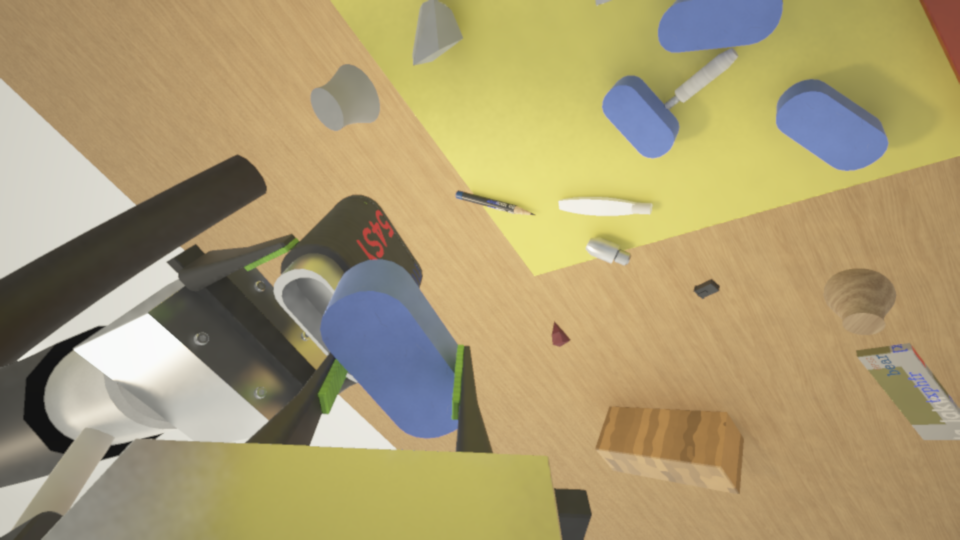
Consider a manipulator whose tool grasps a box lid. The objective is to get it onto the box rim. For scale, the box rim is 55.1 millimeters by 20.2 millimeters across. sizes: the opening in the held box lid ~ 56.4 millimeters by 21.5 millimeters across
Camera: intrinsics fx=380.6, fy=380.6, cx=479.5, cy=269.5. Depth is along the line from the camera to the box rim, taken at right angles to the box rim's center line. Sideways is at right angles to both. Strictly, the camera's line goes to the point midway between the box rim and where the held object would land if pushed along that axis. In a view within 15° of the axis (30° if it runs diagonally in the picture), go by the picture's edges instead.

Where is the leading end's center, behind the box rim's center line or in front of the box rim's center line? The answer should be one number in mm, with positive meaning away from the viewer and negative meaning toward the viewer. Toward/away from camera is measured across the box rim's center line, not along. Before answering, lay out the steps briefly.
Leading end at (406, 331), box rim at (336, 331)
Gap along the axis ≈ 1.7 mm
Pushed straight on, it lands at (407, 328)
Its miss has a component of 24.7 px toward the viewer
Scale that way ≈ 2.18 px/mm
Offset = 24.7 / 2.18 = 11.3 mm
Answer: -11.3

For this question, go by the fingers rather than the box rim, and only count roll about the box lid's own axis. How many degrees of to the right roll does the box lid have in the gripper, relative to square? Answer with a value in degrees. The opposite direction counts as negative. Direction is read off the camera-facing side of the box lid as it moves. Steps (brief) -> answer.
Across its leading end, its midline runs from (375, 347) to (438, 315)
Square in the fingers, that would run from (368, 332) to (443, 330)
So it's rolled about 30° to the left
Answer: -30

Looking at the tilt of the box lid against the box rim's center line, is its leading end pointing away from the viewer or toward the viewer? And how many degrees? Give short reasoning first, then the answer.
Leading end at (406, 331)
20 mm back along its center line: (403, 367)
If it were straight, that would be at (396, 370)
The difference has a component of 4.5 px toward the viewer
At about 2.44 px/mm, that's 4.5 / 2.44 = 1.8 mm
Its rear end leans asin(1.8 / 20) = 5° that way, so its leading end points away from the viewer
Answer: 5° away

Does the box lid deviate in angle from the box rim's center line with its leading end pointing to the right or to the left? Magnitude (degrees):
4° left

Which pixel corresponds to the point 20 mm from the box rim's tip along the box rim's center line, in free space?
(316, 369)

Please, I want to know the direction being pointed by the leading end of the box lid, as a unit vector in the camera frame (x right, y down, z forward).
[-0.12, -0.42, 0.90]

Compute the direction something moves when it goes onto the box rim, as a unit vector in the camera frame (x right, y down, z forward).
[-0.02, -0.47, 0.88]
